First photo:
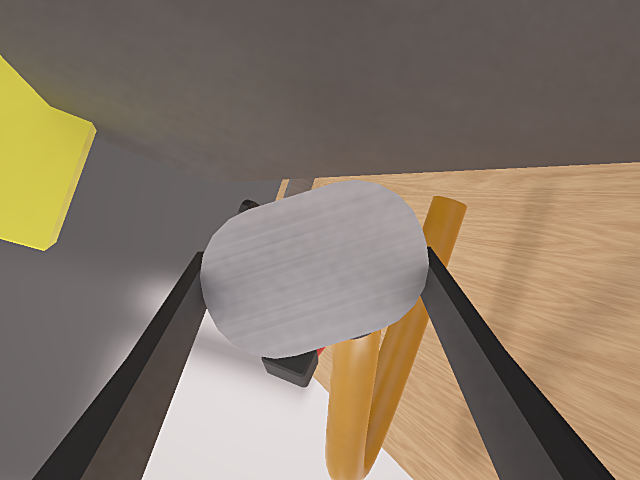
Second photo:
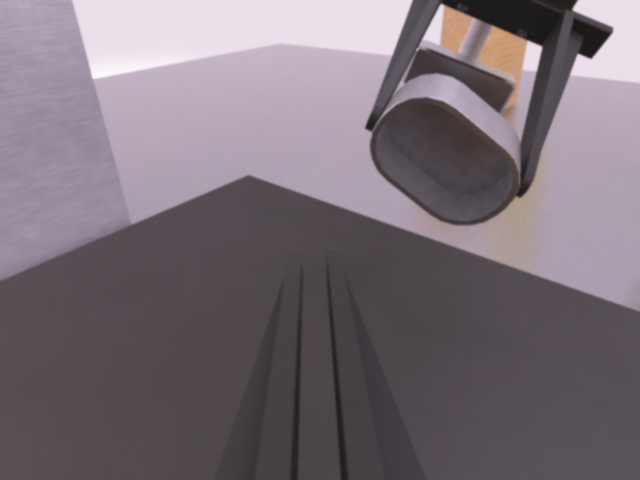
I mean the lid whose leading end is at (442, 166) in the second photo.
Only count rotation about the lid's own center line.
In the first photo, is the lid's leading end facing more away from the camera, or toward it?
away
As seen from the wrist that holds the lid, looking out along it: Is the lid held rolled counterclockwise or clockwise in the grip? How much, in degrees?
16° counterclockwise
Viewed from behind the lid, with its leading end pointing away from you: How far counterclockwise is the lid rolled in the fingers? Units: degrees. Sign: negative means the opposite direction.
16
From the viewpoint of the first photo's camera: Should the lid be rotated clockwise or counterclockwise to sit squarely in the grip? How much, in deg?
16° clockwise
